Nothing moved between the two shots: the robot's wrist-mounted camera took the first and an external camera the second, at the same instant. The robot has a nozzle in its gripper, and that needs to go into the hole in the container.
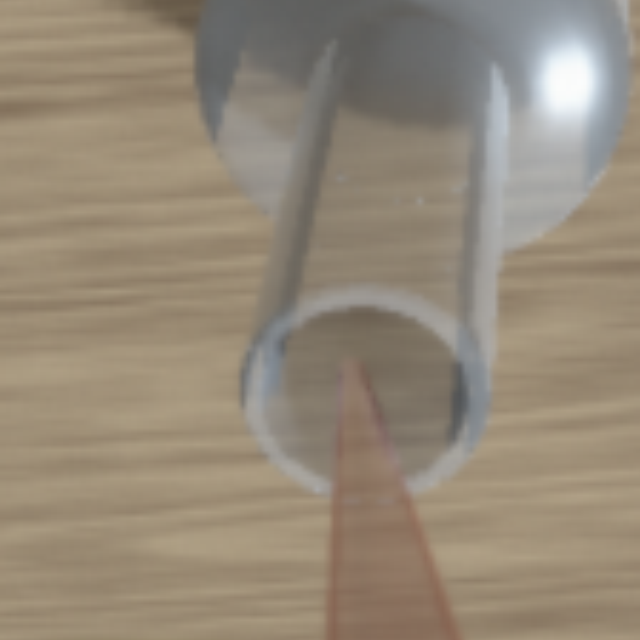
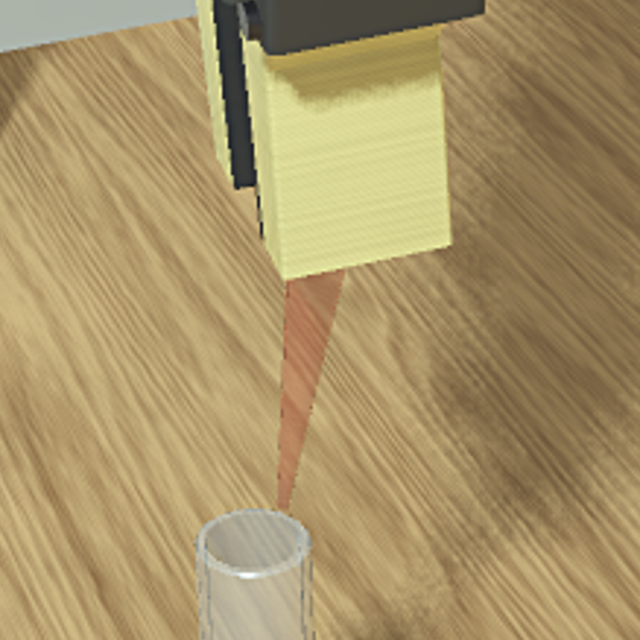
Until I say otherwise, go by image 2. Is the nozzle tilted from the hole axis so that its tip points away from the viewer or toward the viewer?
Away
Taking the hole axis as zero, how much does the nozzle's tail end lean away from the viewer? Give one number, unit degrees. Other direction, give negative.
-6.2
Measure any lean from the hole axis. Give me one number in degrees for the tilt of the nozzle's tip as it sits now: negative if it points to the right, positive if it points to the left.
+8.0°
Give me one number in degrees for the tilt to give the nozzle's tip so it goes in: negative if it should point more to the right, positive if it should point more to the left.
-8.0°
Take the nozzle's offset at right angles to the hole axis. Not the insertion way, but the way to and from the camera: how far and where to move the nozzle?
1.3 mm closer to the camera
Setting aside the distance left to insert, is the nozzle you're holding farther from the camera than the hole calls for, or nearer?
Farther
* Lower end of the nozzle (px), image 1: [352, 371]
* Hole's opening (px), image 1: [364, 398]
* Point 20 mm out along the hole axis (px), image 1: [337, 576]
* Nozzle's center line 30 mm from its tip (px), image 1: [386, 602]
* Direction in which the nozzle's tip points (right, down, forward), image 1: [-0.13, -0.27, 0.95]
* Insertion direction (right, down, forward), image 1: [0.01, -0.38, 0.92]
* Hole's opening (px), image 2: [252, 540]
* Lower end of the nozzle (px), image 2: [282, 506]
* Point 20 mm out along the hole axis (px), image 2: [246, 416]
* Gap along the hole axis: 4.5 mm
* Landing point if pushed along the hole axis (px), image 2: [283, 533]
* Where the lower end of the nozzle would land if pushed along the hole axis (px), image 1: [357, 335]
